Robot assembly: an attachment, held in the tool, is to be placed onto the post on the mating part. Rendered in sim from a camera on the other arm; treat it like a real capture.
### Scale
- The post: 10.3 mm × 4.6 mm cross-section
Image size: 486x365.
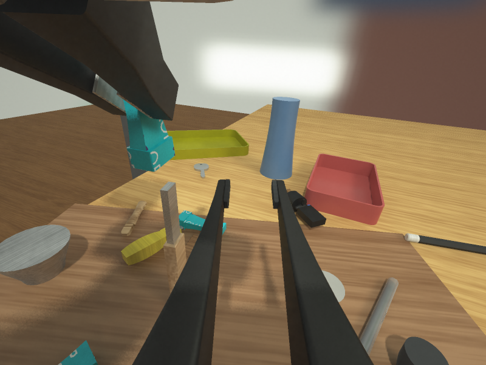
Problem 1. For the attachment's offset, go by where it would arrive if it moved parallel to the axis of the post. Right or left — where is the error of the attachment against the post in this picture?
Left
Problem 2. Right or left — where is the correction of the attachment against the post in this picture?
Right
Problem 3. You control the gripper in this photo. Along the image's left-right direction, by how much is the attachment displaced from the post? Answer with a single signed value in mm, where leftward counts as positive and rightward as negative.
+5 mm
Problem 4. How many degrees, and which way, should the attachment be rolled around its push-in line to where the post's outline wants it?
6.7° counterclockwise.
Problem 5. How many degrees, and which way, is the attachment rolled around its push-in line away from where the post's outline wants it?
6.7° clockwise.
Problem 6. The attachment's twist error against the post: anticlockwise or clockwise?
The twist error is clockwise.
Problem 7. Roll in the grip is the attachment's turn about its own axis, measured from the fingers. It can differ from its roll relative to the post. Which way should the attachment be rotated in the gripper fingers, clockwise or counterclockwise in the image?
Counterclockwise
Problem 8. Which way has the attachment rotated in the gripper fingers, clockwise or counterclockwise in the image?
Clockwise
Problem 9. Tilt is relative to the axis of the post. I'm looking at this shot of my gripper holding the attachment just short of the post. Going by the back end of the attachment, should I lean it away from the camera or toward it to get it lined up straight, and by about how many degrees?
Away from the camera, 3.9°
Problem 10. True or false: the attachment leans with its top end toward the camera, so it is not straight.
True
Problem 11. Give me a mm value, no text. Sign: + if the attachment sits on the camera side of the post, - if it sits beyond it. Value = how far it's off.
8
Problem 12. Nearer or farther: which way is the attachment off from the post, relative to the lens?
Nearer
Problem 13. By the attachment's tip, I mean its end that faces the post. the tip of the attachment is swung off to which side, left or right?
right
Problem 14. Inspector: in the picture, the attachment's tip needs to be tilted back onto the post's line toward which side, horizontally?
Left
